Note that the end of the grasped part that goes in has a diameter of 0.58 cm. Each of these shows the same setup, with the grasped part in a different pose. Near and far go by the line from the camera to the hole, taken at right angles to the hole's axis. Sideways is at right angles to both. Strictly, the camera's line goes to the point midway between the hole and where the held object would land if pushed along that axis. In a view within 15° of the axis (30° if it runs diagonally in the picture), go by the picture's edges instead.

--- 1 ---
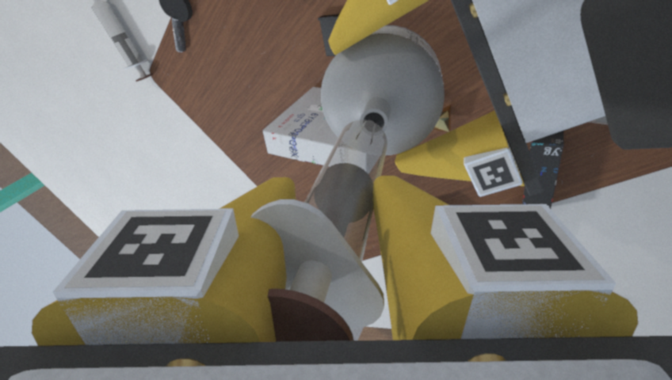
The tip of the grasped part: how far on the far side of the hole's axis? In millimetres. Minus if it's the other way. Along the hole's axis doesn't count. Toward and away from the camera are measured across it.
0.6
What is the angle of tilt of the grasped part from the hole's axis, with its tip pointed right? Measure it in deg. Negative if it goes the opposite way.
1
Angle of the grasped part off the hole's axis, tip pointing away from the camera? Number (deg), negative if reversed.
1
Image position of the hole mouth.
(373, 122)

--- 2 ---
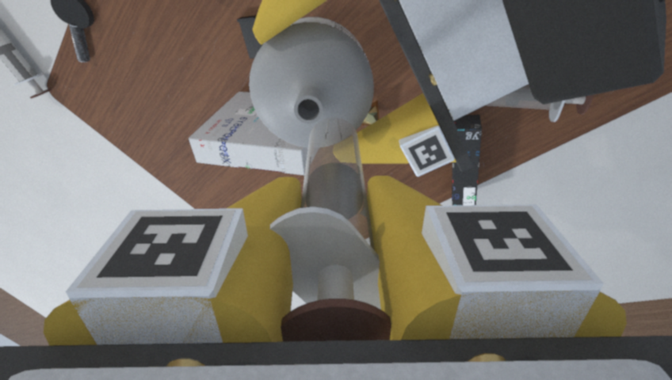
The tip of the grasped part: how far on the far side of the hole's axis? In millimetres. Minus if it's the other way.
3.6
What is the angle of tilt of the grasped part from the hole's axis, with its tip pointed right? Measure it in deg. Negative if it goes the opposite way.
0
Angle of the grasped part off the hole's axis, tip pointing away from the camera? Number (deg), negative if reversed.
-2
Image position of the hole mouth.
(308, 109)

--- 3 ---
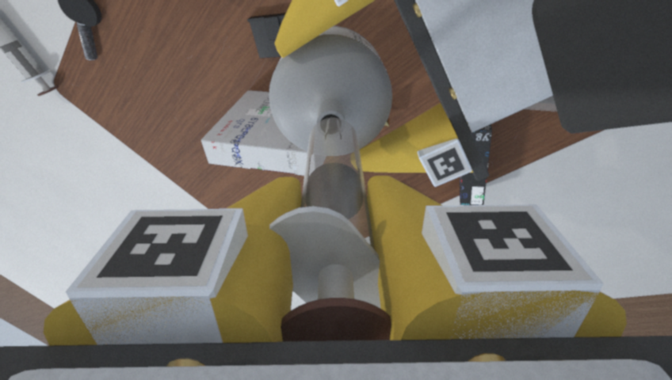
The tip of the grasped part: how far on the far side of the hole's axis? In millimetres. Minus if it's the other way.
-0.7
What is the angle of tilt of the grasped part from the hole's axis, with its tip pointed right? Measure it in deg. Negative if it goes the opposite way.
0
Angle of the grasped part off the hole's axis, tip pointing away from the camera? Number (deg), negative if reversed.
0
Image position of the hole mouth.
(330, 124)

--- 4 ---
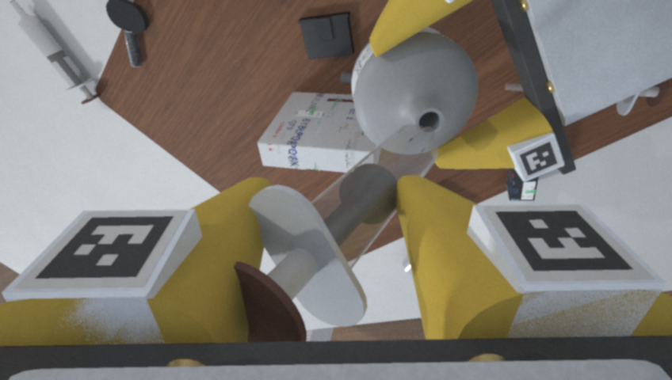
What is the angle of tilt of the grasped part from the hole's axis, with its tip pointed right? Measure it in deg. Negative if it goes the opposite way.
25
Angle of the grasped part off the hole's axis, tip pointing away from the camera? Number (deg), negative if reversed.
20
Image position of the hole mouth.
(429, 122)

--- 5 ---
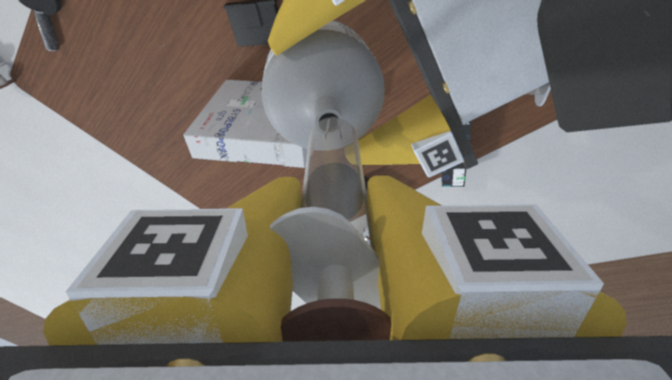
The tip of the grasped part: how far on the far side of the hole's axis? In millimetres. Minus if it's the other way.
-0.5
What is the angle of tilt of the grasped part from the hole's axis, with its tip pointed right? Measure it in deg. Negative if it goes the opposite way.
4
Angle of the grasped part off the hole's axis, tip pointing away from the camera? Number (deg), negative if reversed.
4
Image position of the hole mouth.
(329, 122)

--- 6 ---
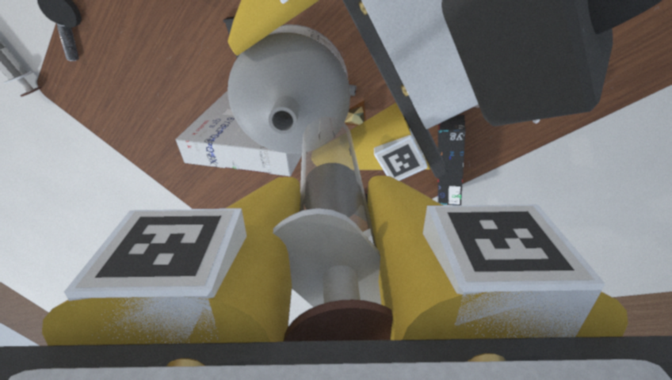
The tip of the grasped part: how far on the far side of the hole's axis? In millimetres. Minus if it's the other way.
-4.0
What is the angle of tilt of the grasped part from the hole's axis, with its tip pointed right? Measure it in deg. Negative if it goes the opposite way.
-3
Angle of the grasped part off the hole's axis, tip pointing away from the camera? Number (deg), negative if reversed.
0
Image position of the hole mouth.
(282, 120)
